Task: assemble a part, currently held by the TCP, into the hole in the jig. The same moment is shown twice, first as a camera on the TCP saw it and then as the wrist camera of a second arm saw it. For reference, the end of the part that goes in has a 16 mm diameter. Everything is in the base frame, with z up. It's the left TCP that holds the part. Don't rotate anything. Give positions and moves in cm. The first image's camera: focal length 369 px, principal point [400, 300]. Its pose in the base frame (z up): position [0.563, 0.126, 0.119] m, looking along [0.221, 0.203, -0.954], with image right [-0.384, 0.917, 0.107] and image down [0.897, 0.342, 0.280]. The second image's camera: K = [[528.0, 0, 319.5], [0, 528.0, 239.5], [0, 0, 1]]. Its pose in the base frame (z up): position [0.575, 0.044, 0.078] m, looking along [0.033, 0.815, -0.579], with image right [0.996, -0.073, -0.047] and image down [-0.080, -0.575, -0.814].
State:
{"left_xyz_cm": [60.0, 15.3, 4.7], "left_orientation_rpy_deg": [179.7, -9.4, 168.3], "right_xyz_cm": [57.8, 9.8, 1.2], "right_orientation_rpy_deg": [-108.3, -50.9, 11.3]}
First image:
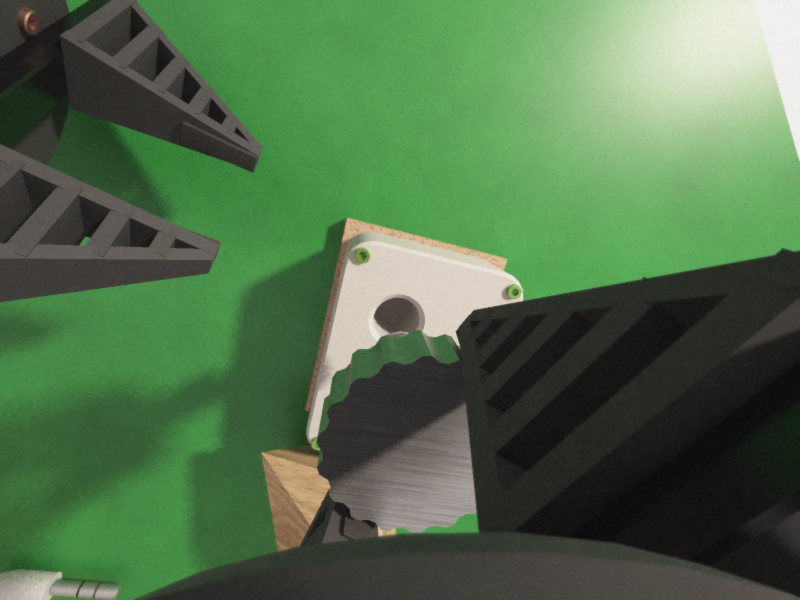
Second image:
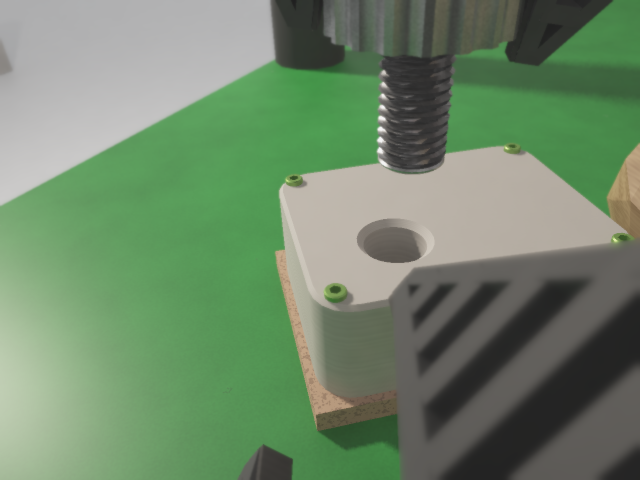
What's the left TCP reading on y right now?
15.3
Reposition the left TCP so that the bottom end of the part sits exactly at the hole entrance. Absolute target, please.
[59.7, 15.4, 2.4]
